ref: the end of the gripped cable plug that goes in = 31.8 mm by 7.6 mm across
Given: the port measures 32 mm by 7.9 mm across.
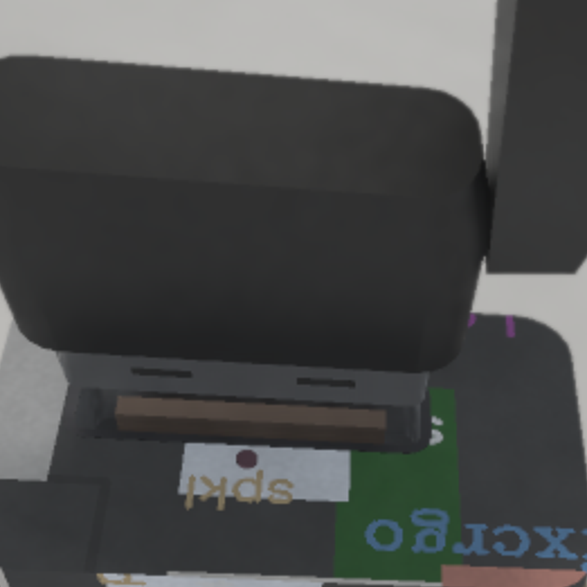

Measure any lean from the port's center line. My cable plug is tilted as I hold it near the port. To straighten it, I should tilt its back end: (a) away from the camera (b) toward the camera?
a
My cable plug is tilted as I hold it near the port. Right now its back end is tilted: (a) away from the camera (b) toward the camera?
b
